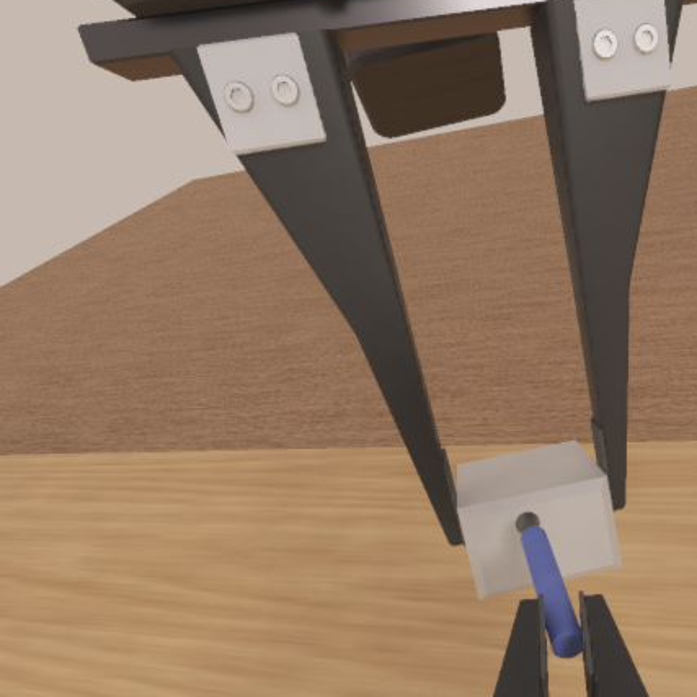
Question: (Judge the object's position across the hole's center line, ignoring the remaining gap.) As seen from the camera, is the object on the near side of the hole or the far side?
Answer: near
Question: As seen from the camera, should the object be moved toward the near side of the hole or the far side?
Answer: far
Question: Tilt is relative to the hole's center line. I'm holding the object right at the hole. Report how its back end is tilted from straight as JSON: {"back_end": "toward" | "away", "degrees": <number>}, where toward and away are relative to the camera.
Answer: {"back_end": "away", "degrees": 10}
